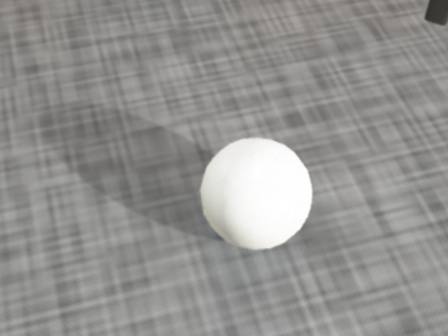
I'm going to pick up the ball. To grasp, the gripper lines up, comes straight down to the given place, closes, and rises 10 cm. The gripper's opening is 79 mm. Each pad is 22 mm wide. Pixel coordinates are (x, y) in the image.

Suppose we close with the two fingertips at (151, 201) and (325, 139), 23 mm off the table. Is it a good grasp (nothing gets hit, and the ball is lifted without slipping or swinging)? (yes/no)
yes
